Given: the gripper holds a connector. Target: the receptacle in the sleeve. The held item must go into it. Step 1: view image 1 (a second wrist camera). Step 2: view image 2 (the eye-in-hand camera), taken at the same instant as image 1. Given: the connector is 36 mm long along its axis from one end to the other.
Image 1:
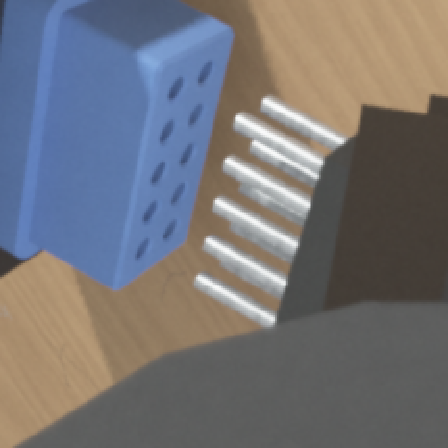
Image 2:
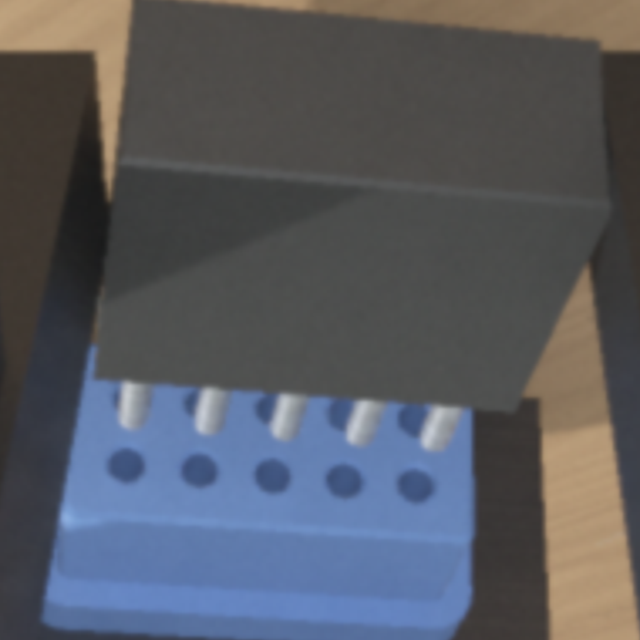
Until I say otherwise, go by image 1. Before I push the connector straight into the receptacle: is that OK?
Yes. It's lined up and straight, so guide it straight in.
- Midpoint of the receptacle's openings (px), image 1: (174, 163)
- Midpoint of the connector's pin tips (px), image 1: (231, 194)
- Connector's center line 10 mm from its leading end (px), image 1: (313, 239)
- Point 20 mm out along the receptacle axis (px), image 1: (337, 253)
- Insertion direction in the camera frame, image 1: [-0.87, -0.47, 0.15]
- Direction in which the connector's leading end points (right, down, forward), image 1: [-0.87, -0.47, 0.15]
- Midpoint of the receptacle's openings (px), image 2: (274, 439)
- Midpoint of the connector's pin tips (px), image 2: (286, 393)
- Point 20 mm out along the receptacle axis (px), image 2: (312, 303)
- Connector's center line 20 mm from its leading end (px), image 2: (328, 243)
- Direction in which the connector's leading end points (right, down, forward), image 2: [-0.16, 0.57, 0.81]
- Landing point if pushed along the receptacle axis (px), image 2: (274, 437)
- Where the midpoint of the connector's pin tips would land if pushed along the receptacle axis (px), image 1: (175, 163)
